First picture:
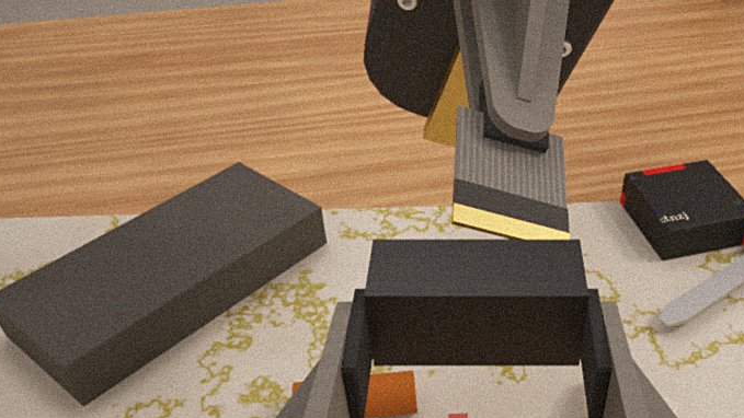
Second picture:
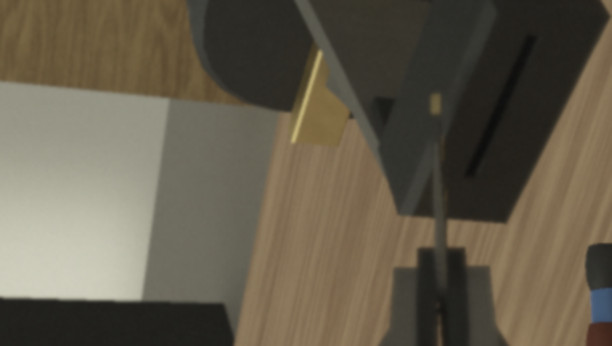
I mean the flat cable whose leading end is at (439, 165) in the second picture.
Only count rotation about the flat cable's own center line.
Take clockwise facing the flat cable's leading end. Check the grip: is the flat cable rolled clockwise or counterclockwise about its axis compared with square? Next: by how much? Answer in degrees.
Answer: 2° clockwise
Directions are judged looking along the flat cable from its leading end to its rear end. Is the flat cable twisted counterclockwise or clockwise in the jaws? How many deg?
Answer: 2° clockwise
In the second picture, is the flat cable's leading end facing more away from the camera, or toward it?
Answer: Away
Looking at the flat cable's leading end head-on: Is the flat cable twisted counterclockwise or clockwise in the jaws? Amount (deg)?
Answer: 2° clockwise
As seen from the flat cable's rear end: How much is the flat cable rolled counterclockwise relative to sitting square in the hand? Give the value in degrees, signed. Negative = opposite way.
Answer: 2
